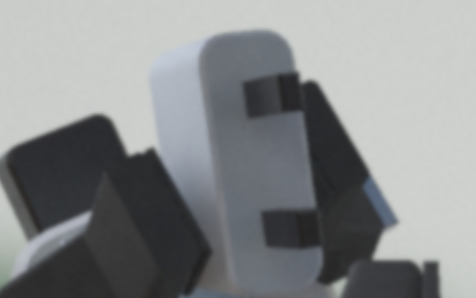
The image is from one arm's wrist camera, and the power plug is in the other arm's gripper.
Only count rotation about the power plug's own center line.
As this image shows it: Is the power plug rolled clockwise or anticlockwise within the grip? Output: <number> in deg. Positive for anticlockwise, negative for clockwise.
-15
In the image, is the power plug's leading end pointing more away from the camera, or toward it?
Toward
